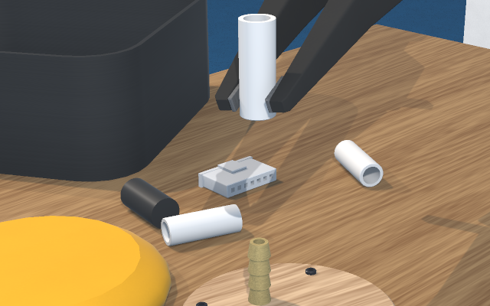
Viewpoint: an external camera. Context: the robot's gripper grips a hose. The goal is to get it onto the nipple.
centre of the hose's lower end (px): (257, 114)
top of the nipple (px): (259, 241)
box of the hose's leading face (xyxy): [239, 109, 276, 121]
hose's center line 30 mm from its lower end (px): (257, 29)
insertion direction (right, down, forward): [0.02, 0.91, 0.42]
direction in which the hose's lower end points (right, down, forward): [0.02, 0.91, 0.41]
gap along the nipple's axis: 0.0525 m
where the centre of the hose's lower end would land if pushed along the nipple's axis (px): (259, 250)
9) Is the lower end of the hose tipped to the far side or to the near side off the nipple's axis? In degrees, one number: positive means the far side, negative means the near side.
0
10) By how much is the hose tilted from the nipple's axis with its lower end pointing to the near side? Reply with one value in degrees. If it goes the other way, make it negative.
0
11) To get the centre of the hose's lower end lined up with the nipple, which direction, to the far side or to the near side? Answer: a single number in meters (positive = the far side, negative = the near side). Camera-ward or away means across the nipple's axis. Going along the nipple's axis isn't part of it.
0.0073
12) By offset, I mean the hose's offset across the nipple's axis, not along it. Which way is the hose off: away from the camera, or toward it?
toward
